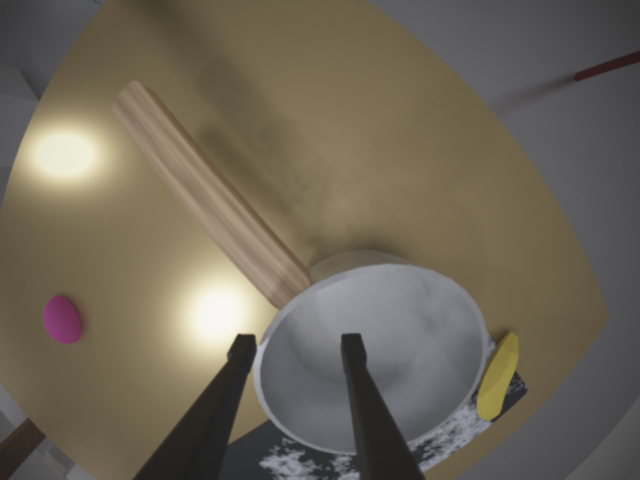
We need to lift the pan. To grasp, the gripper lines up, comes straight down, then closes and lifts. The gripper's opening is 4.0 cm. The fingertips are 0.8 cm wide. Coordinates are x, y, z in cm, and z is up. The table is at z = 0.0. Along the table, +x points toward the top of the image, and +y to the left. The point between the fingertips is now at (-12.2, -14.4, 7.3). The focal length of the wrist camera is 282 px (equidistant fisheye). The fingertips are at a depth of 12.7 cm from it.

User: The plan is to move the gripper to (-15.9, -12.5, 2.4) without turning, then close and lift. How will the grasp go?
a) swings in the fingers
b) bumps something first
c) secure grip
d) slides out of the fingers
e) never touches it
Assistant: c

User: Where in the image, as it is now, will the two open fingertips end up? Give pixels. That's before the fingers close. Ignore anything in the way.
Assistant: (247, 351) and (304, 353)
